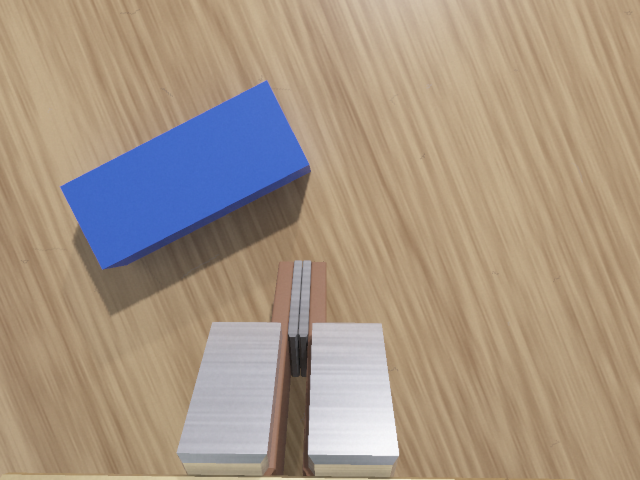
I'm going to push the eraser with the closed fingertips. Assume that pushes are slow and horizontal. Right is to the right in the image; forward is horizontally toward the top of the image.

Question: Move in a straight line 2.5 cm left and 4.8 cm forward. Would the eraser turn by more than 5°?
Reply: Yes

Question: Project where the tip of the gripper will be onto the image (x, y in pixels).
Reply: (207, 98)

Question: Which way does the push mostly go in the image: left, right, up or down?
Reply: up

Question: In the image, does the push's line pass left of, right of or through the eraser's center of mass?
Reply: Right of it
